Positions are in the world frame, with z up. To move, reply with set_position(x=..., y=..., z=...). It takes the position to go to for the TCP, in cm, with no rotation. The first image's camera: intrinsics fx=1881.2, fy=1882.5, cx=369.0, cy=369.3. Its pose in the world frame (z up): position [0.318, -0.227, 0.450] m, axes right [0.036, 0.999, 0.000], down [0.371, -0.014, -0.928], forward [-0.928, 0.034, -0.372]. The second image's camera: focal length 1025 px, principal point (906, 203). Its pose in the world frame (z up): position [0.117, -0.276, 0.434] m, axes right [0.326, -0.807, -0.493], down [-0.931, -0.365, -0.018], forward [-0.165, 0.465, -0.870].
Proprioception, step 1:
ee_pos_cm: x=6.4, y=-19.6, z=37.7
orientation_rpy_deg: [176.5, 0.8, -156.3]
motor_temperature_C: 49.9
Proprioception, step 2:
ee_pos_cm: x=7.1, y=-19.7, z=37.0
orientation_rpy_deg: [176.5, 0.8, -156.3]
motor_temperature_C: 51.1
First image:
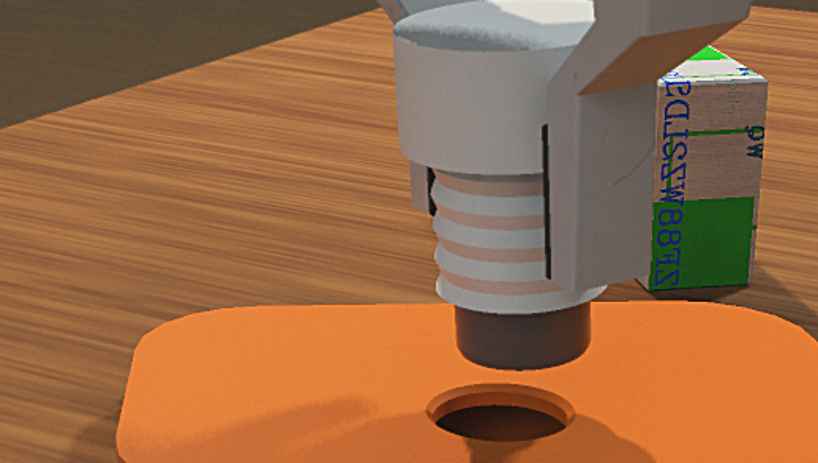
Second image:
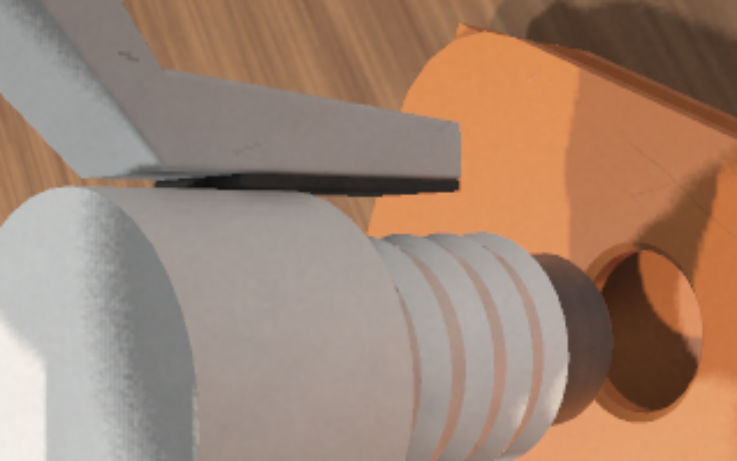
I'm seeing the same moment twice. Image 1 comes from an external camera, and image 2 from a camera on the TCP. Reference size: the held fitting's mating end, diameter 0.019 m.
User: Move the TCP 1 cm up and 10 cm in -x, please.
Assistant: set_position(x=-2.9, y=-19.7, z=38.0)
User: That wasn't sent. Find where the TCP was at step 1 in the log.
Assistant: x=6.4, y=-19.6, z=37.7
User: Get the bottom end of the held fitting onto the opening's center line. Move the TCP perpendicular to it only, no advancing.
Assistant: set_position(x=7.2, y=-20.0, z=37.0)
